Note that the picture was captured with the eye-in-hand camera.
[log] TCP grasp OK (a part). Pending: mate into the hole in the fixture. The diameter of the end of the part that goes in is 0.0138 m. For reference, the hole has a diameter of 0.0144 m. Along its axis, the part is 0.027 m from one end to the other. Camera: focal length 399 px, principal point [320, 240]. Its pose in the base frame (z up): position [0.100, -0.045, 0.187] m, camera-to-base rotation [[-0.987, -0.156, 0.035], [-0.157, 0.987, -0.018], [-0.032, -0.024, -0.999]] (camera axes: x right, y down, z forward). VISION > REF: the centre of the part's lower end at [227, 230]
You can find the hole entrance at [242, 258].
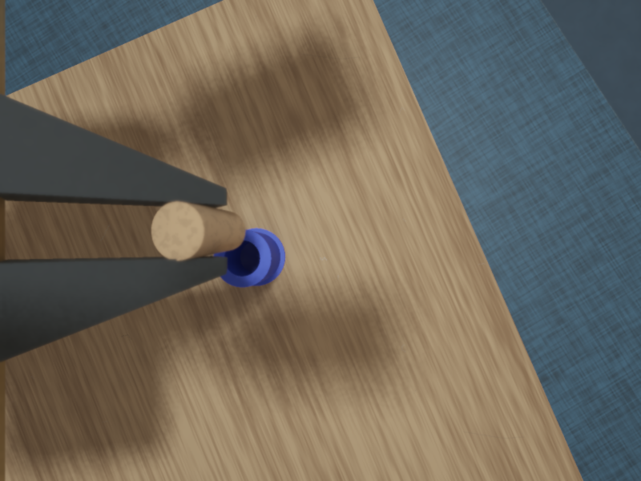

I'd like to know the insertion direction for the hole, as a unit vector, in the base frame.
[0.00, 0.00, -1.00]

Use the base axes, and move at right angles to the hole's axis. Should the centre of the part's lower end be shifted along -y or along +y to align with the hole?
+y

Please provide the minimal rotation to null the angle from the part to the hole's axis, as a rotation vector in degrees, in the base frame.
[5, -10, 0]

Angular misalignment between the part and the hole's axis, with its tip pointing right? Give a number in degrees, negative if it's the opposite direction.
11

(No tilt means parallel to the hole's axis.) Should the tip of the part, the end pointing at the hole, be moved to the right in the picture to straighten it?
No

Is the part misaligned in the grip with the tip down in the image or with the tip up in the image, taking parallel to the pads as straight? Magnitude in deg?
2° up

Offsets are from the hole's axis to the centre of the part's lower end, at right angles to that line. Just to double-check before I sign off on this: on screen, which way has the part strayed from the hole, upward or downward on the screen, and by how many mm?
Upward, 9 mm

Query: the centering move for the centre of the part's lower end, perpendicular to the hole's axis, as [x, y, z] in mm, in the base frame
[1.1, 9.6, 0.0]
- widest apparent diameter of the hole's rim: 36 px
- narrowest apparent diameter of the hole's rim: 36 px
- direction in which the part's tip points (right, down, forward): [0.22, -0.03, 0.97]

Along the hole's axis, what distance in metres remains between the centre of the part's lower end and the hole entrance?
Unclear when looking along the axis: probably 0.022 to 0.039 m. A side view would settle it.
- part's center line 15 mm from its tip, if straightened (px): [212, 228]
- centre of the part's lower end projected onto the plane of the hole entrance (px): [248, 234]
